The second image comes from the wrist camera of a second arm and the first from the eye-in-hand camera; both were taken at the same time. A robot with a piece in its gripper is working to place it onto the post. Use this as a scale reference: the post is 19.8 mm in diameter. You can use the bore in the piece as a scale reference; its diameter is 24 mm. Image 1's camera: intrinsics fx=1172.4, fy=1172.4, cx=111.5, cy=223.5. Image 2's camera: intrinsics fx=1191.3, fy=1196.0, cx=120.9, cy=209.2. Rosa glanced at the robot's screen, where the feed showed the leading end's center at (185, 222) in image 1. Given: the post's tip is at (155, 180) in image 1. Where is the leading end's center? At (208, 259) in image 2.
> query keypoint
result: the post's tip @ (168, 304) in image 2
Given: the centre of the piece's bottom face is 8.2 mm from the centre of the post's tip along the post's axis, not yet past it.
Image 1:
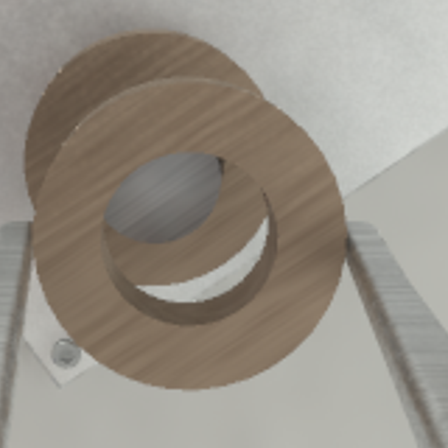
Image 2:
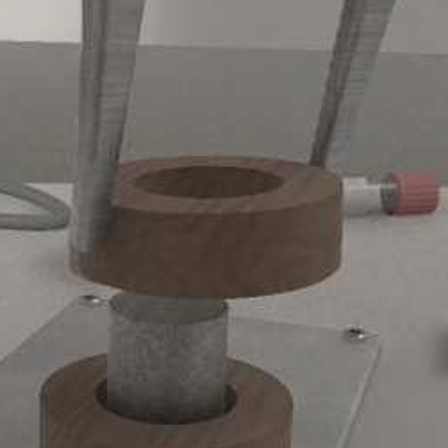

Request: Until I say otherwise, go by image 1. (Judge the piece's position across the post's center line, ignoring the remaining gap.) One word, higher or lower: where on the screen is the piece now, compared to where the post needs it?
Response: lower
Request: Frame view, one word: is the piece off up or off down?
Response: down
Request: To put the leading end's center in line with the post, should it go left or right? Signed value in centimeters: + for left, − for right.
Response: 0.4
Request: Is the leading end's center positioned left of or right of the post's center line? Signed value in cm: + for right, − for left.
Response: 0.4
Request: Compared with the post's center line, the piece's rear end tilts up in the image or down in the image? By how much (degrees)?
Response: up, 2°
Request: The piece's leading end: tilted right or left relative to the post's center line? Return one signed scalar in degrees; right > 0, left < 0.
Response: 1
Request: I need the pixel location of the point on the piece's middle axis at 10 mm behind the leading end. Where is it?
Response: (188, 236)
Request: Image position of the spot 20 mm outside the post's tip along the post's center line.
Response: (161, 207)
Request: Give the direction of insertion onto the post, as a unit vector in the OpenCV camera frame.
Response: [0.00, -0.22, 0.98]
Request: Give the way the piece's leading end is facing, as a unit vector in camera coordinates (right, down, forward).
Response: [0.03, -0.18, 0.98]
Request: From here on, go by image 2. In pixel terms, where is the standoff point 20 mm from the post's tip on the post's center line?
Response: (172, 185)
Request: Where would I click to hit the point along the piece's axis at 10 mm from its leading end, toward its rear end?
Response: (208, 199)
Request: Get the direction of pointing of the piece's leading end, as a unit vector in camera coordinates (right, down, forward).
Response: [0.02, 0.97, 0.24]
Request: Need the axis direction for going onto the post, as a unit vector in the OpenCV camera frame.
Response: [-0.02, 0.97, 0.25]
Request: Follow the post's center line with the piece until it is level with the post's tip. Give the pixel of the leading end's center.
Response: (206, 307)
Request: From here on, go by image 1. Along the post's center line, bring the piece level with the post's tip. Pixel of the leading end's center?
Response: (182, 211)
